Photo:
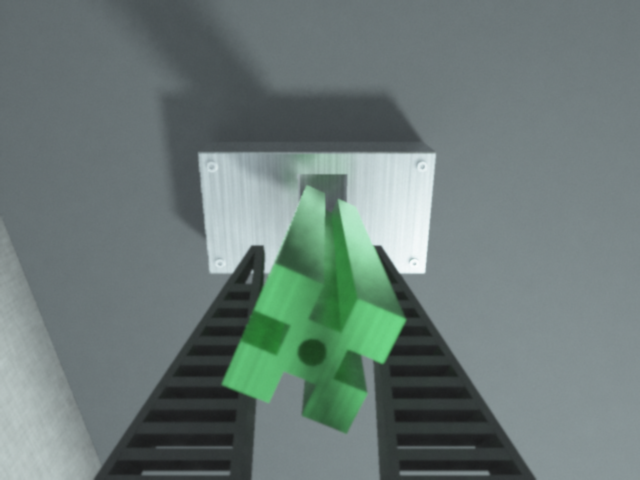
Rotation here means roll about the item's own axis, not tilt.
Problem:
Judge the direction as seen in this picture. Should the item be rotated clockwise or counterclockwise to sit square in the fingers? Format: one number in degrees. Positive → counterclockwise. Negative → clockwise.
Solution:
24
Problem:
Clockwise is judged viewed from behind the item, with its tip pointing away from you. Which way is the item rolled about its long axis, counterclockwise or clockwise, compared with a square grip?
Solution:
Clockwise
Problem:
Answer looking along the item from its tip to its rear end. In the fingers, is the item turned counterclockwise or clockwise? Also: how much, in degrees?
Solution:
Counterclockwise, 24 deg
